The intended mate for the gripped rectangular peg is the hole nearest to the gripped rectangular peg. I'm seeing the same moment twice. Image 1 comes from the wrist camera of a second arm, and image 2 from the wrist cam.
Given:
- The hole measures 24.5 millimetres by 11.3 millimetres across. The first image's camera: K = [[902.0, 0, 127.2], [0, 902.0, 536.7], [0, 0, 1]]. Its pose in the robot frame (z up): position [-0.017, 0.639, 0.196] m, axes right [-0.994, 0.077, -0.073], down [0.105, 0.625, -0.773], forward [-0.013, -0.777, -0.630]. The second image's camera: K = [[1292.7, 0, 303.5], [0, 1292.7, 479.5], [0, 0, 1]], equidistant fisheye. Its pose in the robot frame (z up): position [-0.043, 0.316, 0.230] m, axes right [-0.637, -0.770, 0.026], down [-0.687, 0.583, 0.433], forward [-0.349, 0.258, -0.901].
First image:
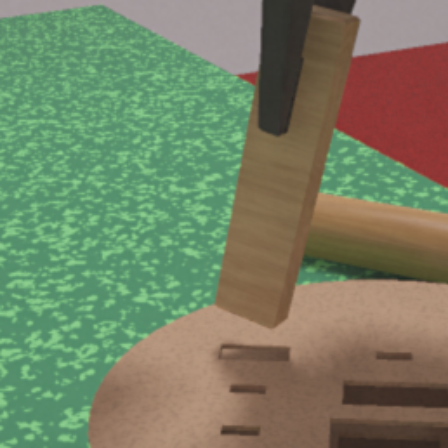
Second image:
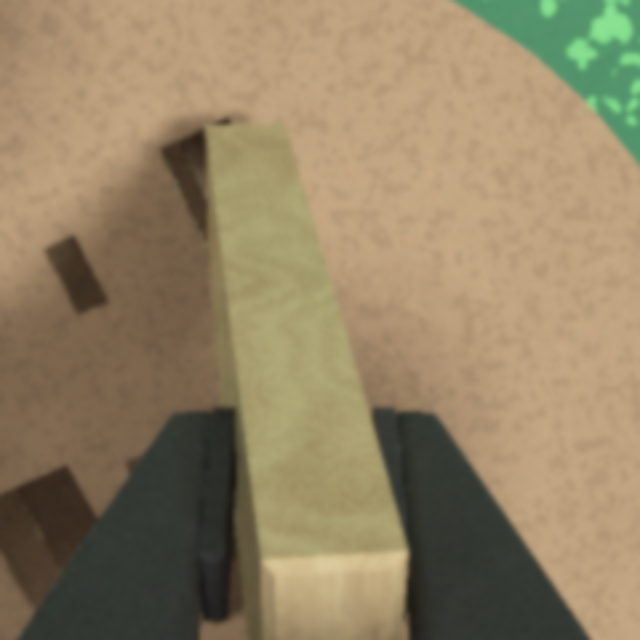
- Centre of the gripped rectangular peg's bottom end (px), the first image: (250, 314)
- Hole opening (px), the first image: (254, 352)
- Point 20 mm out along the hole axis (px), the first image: (255, 300)
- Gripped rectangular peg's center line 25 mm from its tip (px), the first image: (264, 246)
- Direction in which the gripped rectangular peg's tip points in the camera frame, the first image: [-0.11, 0.75, 0.65]
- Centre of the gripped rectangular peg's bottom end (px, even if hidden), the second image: (245, 202)
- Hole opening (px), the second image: (228, 206)
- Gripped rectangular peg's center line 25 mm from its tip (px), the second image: (259, 280)
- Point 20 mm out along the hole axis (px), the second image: (223, 240)
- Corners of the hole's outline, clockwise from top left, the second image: (158, 149), (227, 118), (295, 262), (228, 291)
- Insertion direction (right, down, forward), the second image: [-0.03, -0.43, 0.90]
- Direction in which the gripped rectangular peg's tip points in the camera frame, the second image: [-0.11, -0.57, 0.81]
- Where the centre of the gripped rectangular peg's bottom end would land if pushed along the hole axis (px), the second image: (247, 182)
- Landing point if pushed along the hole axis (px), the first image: (249, 347)
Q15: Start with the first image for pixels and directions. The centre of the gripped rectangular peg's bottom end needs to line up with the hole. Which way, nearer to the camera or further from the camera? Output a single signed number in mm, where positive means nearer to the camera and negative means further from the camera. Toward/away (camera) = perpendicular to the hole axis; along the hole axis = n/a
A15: +4.3
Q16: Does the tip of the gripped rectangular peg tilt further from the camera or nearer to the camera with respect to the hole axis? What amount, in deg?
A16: 0°
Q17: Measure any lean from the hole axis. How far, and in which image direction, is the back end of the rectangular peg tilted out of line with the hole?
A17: 11° to the right
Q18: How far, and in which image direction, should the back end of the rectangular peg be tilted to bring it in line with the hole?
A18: 11° to the left
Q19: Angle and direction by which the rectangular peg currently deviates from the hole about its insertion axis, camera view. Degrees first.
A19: 24° clockwise
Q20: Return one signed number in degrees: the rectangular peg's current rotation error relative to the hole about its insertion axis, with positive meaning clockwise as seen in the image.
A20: 24
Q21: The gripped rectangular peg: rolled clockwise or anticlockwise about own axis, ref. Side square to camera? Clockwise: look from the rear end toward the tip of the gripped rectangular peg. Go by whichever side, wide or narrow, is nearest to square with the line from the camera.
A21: Clockwise
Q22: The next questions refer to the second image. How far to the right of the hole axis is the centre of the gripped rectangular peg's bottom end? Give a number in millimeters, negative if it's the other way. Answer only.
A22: +2.9
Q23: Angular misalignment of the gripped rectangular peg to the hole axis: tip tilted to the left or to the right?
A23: Left
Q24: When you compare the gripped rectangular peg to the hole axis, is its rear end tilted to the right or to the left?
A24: Right
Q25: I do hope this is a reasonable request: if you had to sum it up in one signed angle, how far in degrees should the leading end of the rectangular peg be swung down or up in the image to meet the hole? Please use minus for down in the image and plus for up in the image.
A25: -9°
